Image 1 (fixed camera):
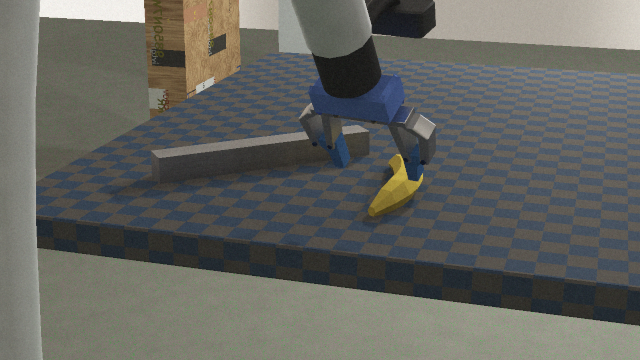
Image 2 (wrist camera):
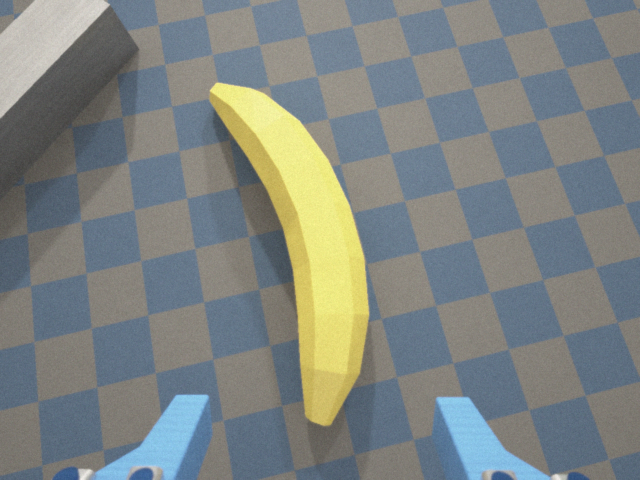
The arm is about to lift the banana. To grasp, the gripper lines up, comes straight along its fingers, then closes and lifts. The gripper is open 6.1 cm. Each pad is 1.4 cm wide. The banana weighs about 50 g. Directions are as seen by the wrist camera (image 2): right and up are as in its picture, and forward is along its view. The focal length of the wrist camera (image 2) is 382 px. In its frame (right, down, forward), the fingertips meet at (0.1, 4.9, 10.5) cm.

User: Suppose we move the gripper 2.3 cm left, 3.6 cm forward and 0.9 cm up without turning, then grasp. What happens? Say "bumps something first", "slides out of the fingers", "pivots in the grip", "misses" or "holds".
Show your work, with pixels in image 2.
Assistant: Open fingertips: (176, 347) and (342, 348)
Their height above the table: 0.8 cm
Way in: a finger hits the banana at (343, 378).
Answer: bumps something first

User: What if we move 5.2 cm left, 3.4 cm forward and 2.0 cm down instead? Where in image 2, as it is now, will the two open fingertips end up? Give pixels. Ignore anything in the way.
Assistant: (93, 428) and (261, 429)

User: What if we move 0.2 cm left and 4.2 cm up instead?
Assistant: (205, 264) and (428, 266)
